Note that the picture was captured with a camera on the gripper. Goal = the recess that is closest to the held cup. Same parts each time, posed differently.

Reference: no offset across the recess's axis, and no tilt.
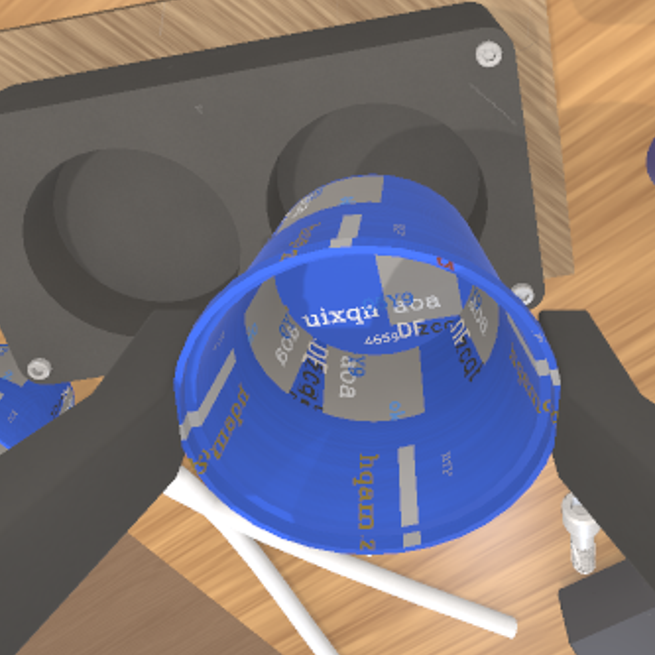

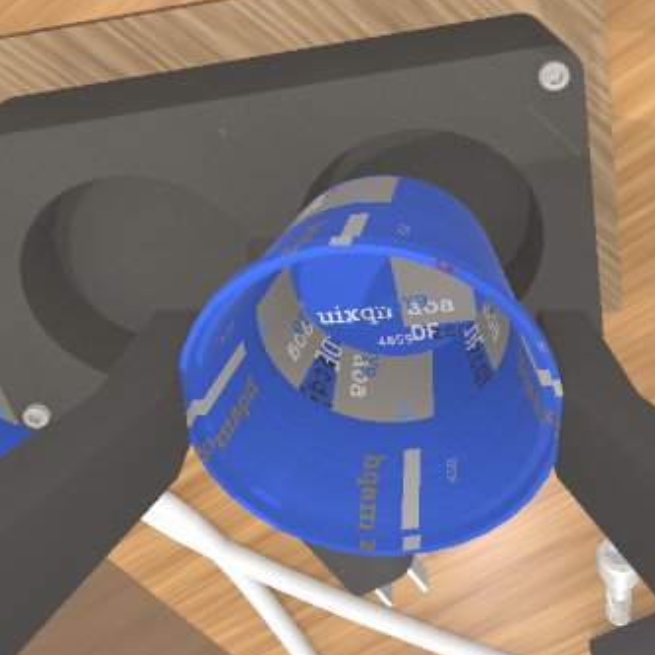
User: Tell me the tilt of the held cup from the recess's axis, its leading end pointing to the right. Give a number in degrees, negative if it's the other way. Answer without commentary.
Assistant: 5

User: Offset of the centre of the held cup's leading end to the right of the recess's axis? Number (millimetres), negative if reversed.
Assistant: -6.1

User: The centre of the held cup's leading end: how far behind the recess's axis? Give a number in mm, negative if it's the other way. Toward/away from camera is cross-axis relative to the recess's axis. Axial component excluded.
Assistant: 0.4

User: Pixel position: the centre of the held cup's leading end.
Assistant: [388, 270]

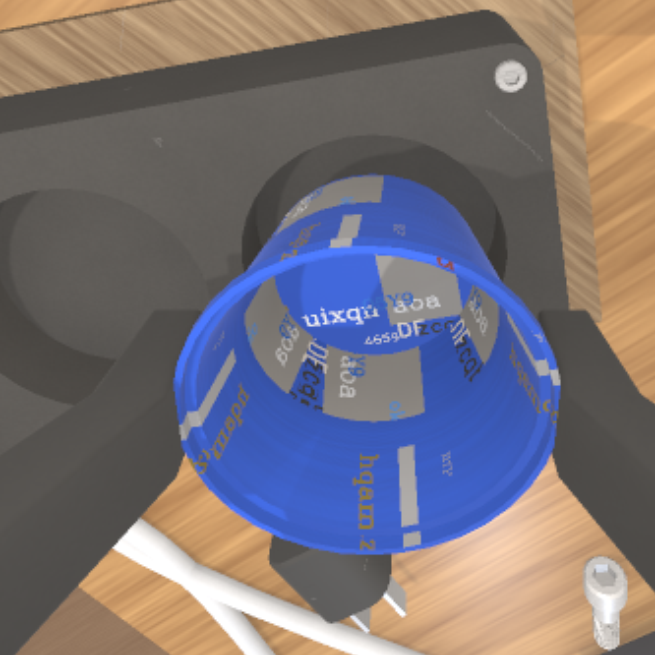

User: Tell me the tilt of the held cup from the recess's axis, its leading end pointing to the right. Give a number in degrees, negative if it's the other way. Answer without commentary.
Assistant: 0

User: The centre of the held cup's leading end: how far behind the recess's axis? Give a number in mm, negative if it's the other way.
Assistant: 2.3

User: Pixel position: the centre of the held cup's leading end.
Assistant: [374, 269]

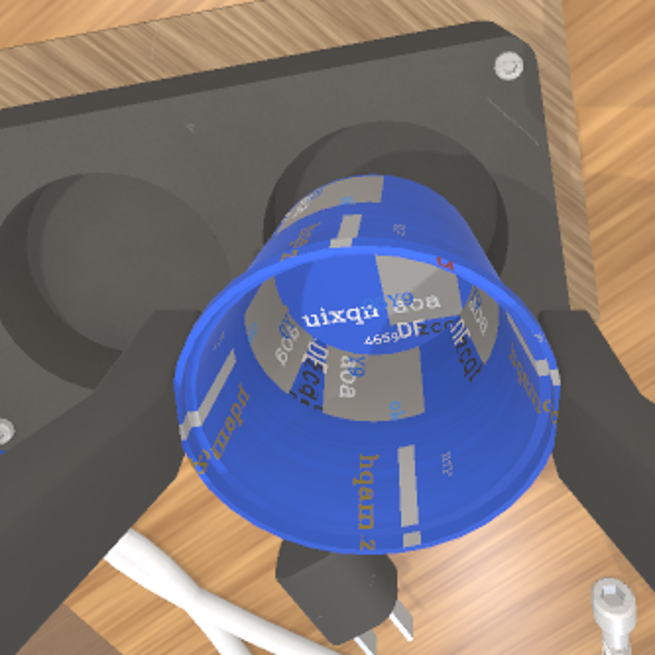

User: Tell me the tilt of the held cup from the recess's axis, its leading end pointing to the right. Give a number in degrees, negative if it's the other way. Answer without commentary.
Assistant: 0

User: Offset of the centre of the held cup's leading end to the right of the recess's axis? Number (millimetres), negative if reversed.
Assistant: -2.1

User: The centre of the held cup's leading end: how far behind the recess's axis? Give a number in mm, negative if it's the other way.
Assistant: 1.6

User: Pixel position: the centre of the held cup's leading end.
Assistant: [374, 269]

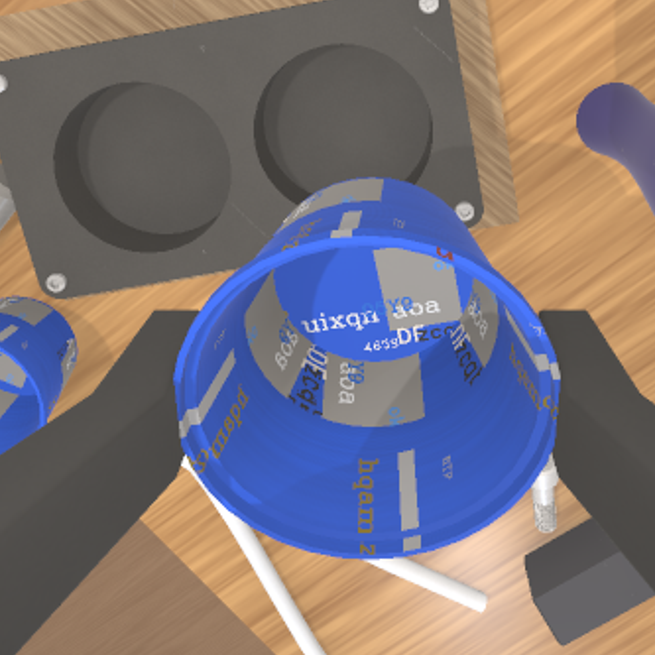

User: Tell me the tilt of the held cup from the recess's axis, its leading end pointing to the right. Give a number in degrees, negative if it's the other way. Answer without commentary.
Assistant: -1

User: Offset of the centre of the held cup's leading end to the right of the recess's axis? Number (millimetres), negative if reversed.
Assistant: 11.9

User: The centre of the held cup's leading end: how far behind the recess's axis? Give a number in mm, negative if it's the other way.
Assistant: 11.0

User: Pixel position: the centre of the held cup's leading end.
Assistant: [373, 274]

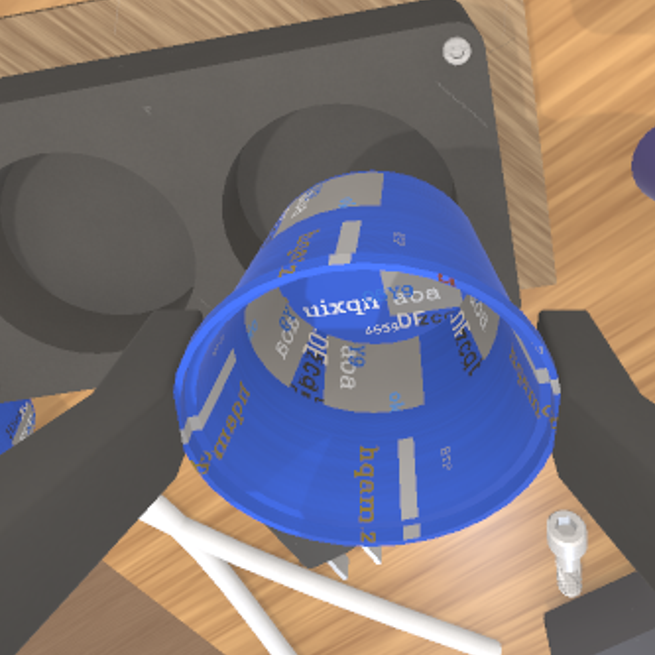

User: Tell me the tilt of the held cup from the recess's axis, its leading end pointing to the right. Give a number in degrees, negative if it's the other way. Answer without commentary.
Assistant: 0

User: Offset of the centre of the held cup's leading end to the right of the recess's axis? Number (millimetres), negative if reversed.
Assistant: 7.4

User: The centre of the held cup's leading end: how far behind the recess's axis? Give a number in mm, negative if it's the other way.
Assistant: 0.5

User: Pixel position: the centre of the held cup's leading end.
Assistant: [374, 262]

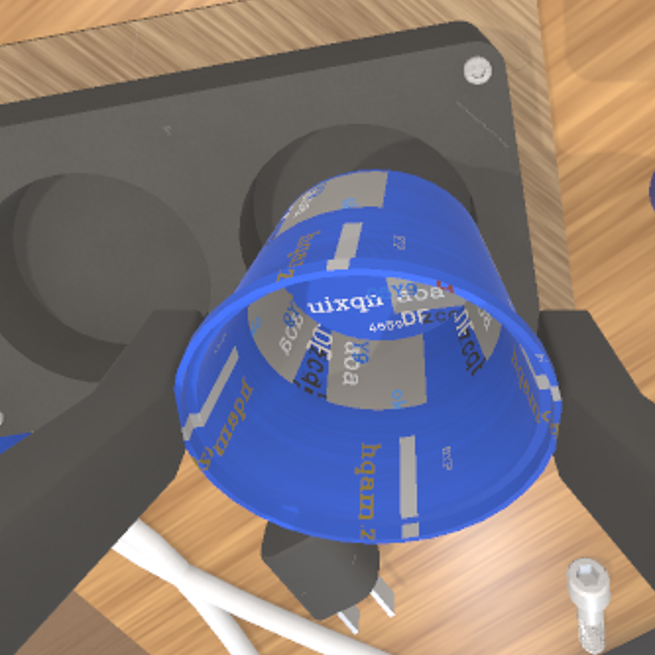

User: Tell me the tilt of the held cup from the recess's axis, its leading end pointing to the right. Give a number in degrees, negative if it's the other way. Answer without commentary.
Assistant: 1

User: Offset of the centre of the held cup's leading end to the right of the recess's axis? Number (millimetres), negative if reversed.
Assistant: 4.0

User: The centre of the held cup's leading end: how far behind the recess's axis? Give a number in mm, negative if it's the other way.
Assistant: -2.3

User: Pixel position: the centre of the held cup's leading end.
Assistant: [378, 260]

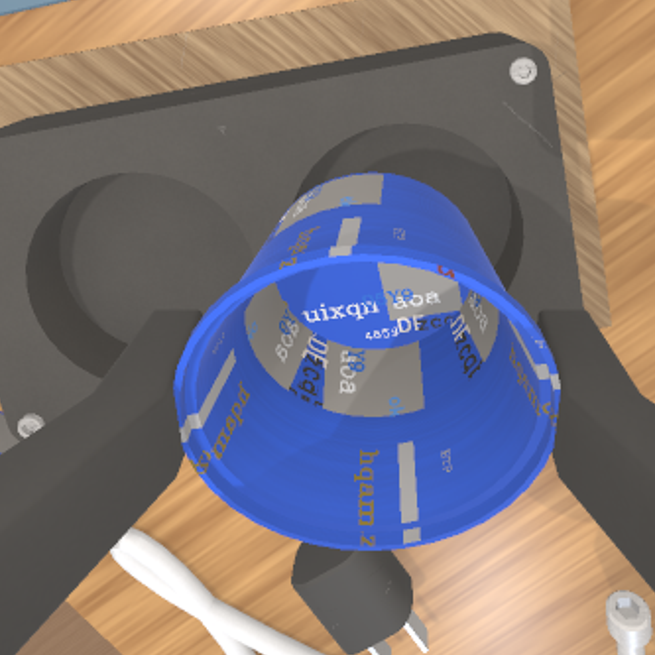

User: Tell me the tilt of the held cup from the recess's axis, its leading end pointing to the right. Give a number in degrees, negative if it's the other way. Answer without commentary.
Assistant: 0

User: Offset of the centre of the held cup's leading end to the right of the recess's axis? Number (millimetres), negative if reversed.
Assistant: -6.3

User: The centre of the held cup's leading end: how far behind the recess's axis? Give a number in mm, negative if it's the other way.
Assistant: -0.7

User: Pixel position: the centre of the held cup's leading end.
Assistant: [373, 266]
